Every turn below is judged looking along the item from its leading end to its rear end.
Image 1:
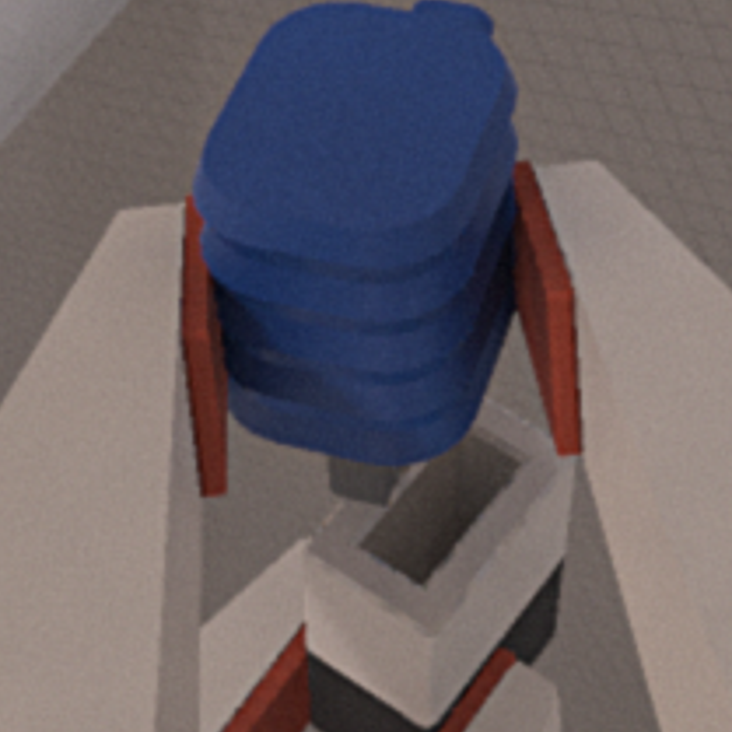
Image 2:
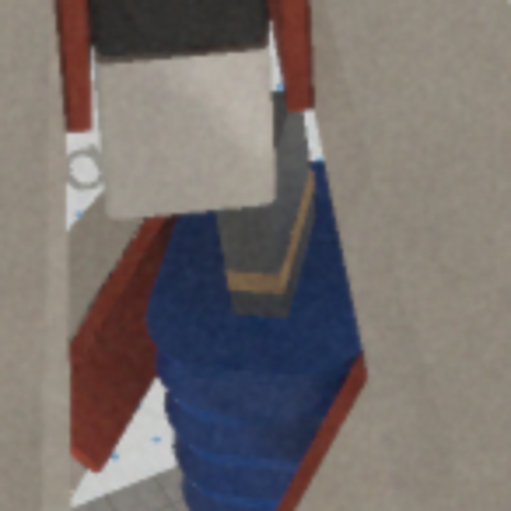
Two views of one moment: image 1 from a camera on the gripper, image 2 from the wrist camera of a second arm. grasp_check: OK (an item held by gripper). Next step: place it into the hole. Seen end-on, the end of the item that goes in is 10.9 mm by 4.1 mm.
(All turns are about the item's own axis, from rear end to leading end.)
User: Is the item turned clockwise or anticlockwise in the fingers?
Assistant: anticlockwise
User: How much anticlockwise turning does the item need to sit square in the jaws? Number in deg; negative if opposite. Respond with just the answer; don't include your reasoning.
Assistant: -23
